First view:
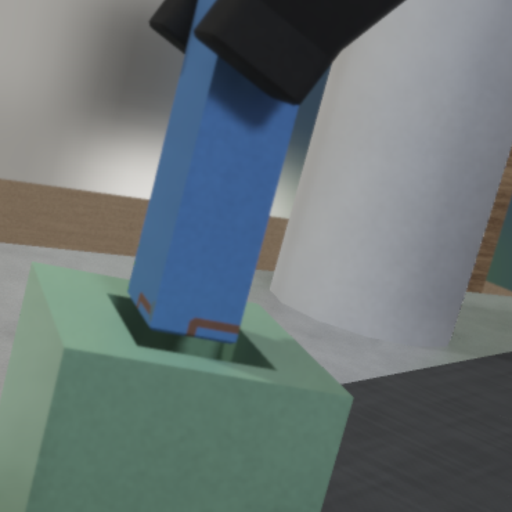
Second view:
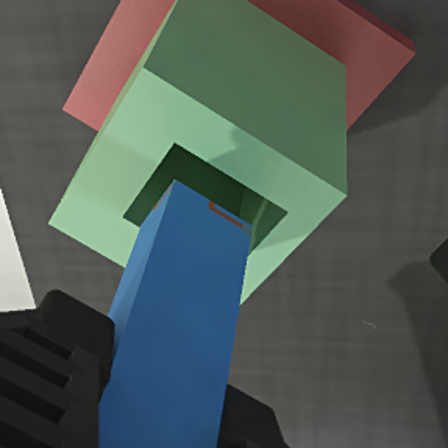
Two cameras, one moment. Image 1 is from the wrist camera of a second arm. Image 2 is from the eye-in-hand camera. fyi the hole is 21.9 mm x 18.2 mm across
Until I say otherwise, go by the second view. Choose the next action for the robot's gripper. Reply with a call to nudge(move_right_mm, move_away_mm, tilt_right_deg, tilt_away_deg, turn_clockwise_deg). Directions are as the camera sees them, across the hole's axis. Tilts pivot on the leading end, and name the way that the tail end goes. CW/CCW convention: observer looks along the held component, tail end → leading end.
nudge(0.6, -1.3, 0, 0, 0)
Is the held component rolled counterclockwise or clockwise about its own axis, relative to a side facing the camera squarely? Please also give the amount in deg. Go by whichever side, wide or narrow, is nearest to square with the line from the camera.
clockwise, 20°
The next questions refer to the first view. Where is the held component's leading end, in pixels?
(178, 319)
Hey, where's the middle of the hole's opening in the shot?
(186, 329)
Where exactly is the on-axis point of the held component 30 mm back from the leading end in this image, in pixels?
(234, 96)
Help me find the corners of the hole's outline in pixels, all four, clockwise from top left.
(106, 293), (228, 315), (277, 370), (137, 346)
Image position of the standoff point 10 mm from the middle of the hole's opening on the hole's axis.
(205, 257)
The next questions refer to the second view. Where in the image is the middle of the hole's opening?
(202, 214)
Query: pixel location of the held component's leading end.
(196, 223)
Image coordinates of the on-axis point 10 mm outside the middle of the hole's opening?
(193, 250)
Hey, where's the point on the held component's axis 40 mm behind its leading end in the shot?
(146, 409)
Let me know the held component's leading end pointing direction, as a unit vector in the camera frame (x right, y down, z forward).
[0.21, -0.61, 0.76]
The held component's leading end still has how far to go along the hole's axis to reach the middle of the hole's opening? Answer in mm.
1.2 mm
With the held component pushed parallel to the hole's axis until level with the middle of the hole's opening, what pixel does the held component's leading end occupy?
(197, 219)
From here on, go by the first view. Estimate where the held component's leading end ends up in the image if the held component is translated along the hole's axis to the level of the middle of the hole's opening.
(176, 327)
